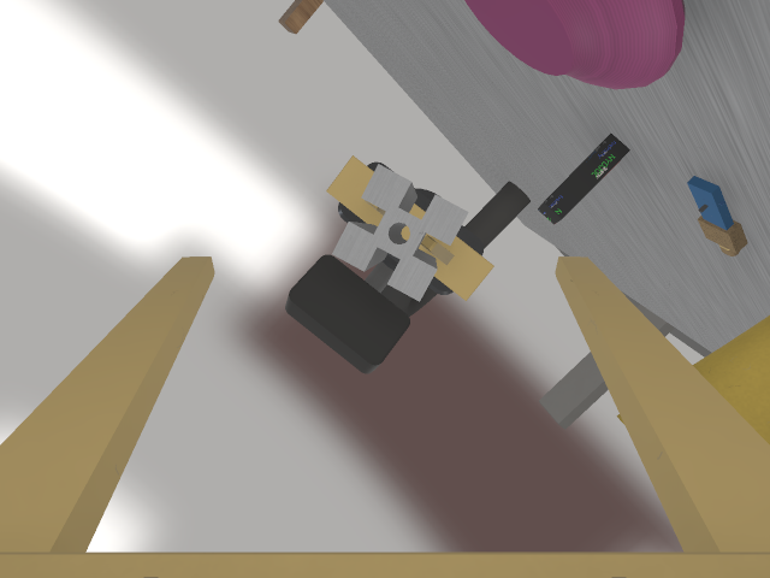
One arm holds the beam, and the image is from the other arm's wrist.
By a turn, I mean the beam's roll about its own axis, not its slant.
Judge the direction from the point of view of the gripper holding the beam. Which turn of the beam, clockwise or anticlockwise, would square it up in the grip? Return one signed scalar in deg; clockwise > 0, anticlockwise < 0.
-10
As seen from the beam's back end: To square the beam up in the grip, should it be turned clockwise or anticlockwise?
Anticlockwise
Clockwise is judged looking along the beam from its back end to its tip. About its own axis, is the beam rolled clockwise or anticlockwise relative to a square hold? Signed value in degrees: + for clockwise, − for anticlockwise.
10
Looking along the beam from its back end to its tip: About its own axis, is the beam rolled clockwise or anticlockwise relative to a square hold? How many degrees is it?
10° clockwise
